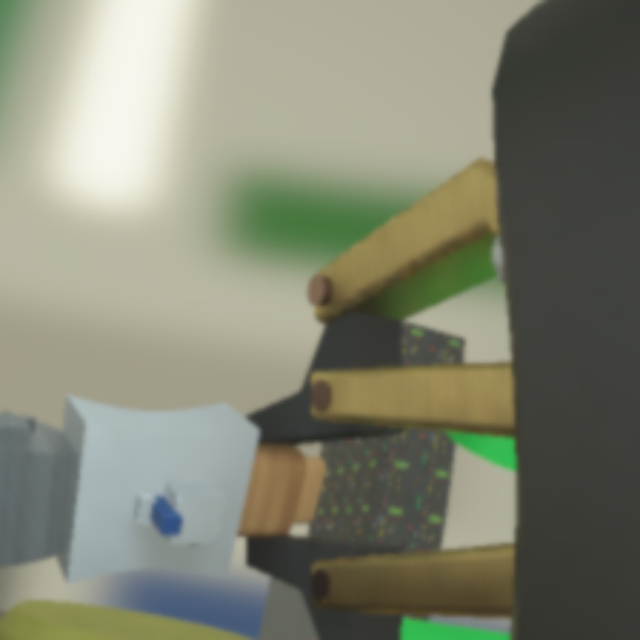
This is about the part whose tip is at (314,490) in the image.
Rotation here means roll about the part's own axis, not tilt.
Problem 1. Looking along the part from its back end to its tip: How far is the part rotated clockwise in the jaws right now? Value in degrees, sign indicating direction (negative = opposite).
25
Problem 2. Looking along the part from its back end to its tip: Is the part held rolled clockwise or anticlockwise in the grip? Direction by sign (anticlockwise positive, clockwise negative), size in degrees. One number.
-25
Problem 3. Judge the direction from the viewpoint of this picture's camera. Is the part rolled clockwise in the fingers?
Yes
